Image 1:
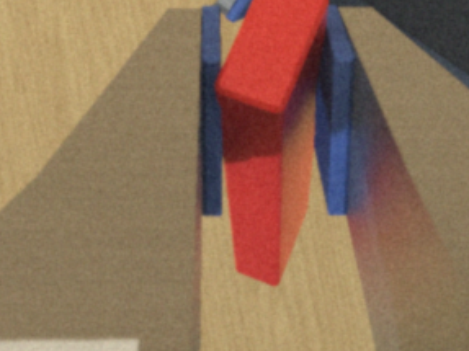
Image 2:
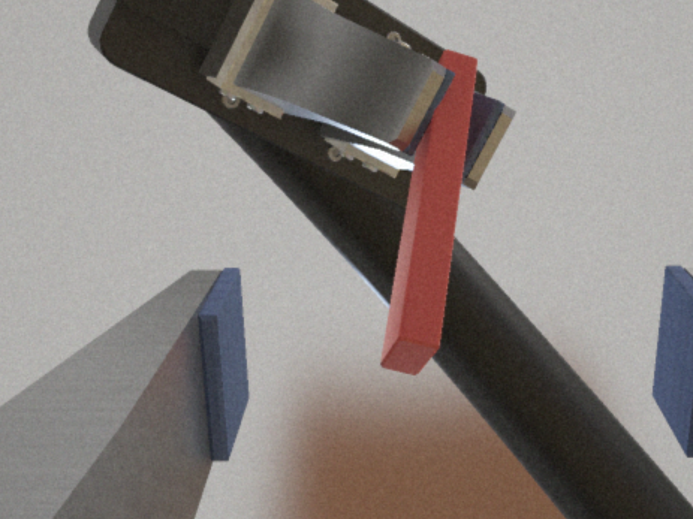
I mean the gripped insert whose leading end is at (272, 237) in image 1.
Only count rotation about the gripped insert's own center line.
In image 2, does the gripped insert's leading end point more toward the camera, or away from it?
toward
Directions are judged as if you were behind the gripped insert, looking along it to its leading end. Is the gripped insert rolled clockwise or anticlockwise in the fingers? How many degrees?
clockwise, 22.9 degrees
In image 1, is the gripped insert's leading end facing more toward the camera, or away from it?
away
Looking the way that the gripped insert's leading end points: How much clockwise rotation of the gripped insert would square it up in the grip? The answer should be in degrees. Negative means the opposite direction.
-22.9
